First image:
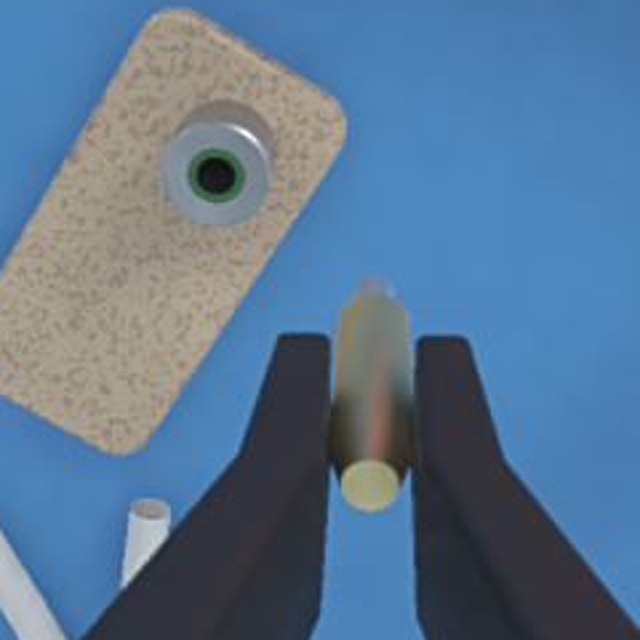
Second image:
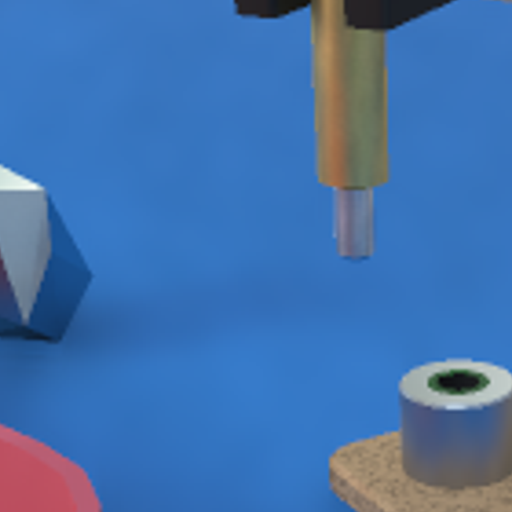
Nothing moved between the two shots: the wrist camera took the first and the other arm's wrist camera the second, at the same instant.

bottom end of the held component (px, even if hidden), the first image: (374, 291)
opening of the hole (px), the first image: (216, 176)
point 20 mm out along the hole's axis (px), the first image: (199, 224)
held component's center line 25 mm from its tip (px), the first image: (372, 375)
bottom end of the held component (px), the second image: (355, 257)
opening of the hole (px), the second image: (458, 382)
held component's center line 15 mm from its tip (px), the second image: (352, 149)
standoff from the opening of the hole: 9.6 mm
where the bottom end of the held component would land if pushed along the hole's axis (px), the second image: (359, 321)
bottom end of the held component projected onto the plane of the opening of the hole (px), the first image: (375, 265)
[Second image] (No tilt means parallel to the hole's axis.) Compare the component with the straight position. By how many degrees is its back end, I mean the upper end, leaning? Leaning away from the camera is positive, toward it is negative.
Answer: +2°
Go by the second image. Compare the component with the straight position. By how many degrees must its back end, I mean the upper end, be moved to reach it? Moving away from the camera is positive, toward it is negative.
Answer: -2°
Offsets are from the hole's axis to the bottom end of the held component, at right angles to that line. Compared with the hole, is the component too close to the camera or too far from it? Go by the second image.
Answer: Too far
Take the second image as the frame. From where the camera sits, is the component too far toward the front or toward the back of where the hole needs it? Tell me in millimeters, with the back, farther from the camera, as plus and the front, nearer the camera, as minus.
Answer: +23.1 mm
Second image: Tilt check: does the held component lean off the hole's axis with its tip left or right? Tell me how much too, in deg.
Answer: 1° left
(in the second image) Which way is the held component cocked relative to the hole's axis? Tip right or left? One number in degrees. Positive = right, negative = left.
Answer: -1
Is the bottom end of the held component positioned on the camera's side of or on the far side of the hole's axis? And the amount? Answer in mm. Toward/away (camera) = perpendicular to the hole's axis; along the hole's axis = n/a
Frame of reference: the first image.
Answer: 9.6 mm to the far side
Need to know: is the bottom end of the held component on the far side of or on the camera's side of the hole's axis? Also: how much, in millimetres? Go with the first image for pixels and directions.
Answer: 9.6 mm to the far side
